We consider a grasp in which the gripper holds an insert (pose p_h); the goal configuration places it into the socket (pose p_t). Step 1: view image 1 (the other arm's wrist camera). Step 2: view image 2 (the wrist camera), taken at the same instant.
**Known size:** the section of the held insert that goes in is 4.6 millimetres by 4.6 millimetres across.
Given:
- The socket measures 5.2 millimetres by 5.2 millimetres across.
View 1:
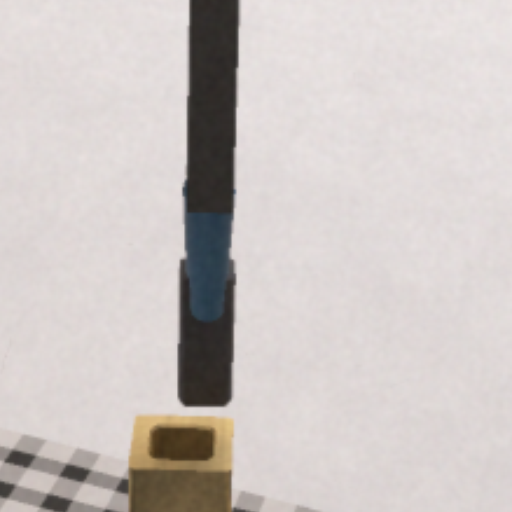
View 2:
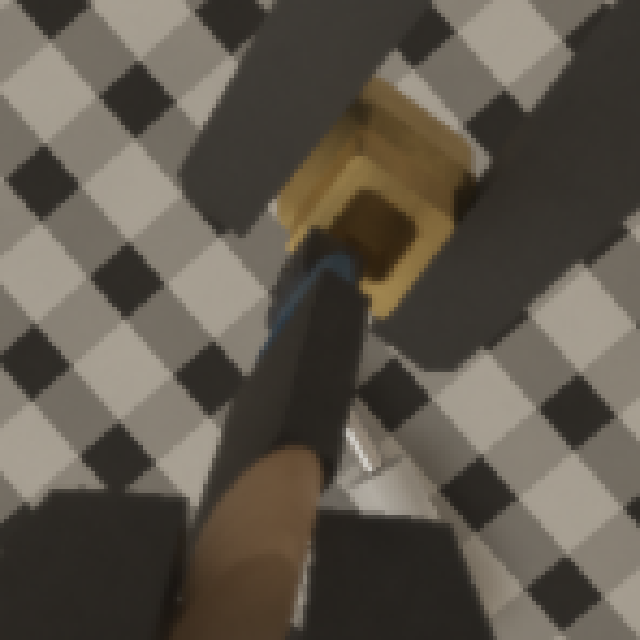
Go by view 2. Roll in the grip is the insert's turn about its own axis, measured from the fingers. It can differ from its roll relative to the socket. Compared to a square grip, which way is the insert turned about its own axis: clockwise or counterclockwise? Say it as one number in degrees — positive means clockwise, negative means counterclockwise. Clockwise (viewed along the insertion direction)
29
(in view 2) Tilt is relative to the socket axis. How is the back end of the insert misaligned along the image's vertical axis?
Tilted down
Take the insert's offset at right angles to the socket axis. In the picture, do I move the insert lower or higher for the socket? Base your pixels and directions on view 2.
Move it higher in the picture.
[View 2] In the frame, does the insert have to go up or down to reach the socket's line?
It has to go up in the frame.
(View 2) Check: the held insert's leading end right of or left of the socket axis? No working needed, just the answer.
left
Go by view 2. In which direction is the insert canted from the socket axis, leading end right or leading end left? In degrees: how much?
right, 2 degrees
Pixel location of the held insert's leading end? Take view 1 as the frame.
(204, 396)
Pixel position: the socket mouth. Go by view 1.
(182, 442)
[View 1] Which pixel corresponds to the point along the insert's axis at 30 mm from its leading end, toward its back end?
(212, 53)
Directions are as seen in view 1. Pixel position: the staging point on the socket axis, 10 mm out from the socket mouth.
(183, 337)
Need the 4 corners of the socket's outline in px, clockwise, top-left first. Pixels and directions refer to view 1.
(153, 424), (214, 426), (212, 459), (149, 457)
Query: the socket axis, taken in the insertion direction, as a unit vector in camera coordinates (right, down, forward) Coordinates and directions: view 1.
[-0.02, 0.91, 0.42]
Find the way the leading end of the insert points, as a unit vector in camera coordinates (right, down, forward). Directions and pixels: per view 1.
[-0.03, 0.93, 0.37]
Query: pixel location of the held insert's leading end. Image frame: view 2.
(323, 264)
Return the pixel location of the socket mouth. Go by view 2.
(370, 236)
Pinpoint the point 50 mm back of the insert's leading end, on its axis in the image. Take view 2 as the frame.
(252, 540)
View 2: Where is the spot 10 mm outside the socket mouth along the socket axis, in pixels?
(366, 272)
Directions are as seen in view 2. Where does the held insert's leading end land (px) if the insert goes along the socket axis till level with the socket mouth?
(325, 254)
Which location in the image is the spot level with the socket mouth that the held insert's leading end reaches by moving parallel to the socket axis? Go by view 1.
(203, 424)
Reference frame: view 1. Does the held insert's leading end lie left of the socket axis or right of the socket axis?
right
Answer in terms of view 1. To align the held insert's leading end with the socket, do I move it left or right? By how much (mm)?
left, 2 mm
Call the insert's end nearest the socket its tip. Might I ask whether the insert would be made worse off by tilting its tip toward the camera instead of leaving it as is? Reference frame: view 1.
Yes
